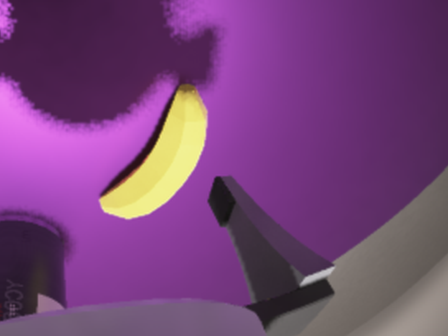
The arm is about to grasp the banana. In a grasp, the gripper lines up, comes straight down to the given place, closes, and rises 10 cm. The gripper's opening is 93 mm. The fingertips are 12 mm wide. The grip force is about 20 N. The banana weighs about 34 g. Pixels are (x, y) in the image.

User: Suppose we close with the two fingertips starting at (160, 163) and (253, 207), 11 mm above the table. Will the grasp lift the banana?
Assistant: No.
